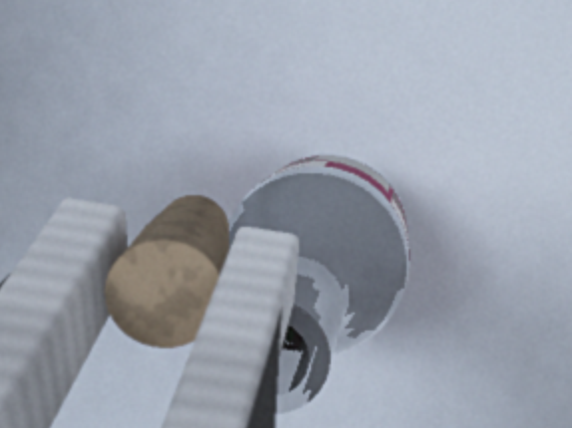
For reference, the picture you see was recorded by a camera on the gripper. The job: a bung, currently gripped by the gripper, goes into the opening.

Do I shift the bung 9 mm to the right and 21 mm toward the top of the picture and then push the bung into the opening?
No. That move goes the wrong way. Swing the bung's rear end 7.6 deg to the left and 4.1 deg toward the top of the picture, pivoting on its tip. Move the bung 9 mm to the right and 21 mm toward the bottom of the picture. Then guide it straight in.
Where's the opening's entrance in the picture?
[269, 358]
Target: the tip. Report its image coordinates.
[194, 227]
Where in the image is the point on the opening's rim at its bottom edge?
[270, 396]
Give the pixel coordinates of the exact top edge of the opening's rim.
[267, 319]
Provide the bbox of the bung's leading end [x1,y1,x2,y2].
[160, 194, 228, 259]
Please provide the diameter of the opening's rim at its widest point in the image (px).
81
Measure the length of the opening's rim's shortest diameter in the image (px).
76
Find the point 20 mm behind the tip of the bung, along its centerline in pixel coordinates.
[177, 266]
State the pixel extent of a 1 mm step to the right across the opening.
6.6
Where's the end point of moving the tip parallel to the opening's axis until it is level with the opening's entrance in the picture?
[199, 223]
